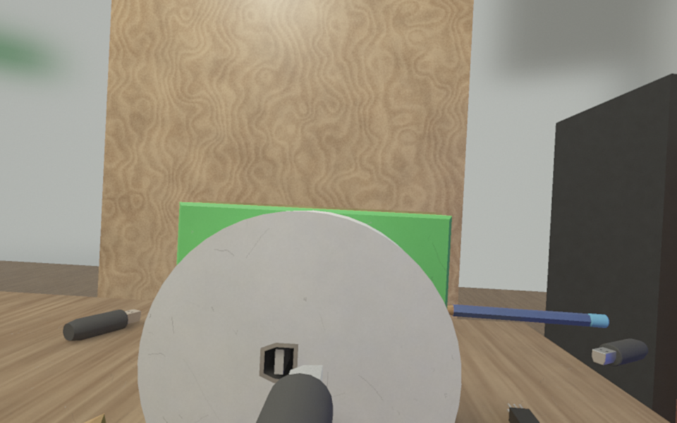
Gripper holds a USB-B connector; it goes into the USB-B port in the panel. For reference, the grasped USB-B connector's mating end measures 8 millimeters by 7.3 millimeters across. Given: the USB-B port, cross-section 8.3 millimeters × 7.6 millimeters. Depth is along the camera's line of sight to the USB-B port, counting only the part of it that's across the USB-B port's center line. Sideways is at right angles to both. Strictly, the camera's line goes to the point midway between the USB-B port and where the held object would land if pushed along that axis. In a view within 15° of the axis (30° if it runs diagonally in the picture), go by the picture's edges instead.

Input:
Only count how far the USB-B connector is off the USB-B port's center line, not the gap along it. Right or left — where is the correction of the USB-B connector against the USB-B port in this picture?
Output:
Left
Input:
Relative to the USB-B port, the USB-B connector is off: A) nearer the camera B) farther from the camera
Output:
A
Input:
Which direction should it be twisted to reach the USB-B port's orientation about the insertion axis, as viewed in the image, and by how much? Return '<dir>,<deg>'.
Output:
clockwise,3
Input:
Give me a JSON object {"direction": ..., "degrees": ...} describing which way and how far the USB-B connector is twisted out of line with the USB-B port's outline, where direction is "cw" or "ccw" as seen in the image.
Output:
{"direction": "ccw", "degrees": 3}
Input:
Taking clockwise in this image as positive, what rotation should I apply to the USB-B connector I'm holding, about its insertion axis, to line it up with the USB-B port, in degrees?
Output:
+3°
